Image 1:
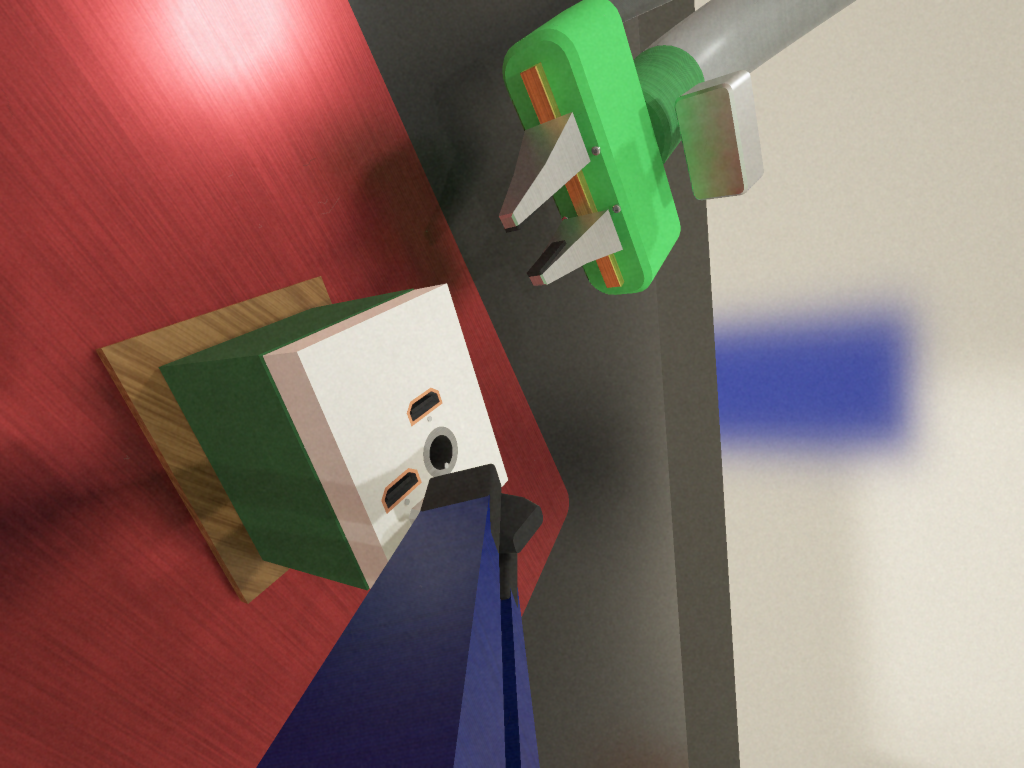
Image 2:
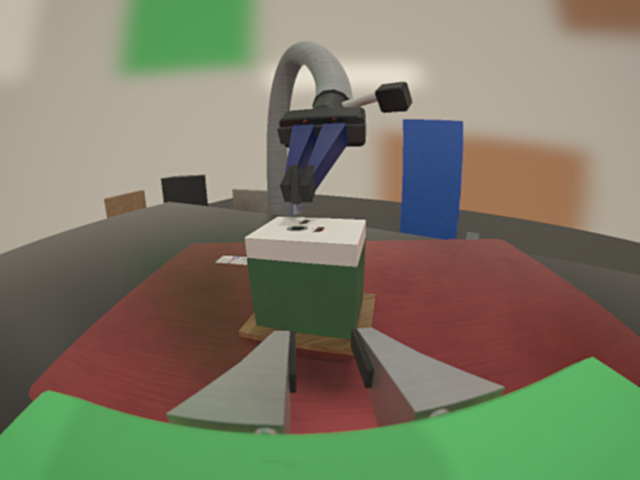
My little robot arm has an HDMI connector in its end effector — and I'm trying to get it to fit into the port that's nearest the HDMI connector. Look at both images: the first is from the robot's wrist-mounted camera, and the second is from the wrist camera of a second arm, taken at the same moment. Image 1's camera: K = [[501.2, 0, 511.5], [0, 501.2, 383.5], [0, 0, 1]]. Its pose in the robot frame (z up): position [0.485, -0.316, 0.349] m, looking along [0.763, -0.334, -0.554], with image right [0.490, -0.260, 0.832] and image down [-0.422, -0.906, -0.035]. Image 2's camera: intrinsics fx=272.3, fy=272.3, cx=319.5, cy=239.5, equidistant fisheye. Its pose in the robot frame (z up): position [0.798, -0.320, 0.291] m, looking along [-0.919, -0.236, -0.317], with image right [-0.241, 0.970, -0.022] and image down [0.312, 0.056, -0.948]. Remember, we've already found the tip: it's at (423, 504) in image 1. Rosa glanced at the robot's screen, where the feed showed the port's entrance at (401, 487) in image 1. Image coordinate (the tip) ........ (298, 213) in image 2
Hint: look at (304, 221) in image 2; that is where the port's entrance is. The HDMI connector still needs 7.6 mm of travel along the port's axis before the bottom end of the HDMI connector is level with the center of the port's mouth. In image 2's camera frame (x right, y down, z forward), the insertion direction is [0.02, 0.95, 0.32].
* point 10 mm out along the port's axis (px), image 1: (424, 490)
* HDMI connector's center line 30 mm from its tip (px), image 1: (500, 522)
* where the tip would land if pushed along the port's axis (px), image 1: (406, 502)
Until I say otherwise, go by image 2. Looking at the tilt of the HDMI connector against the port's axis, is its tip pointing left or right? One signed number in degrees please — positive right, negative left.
+1.0
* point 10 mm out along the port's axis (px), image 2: (304, 210)
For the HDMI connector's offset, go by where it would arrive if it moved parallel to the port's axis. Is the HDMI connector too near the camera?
No
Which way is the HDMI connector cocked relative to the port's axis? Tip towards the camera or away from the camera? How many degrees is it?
towards, 3.6 deg
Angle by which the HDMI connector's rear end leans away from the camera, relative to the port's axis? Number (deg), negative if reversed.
+3.6
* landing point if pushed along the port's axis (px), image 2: (299, 221)
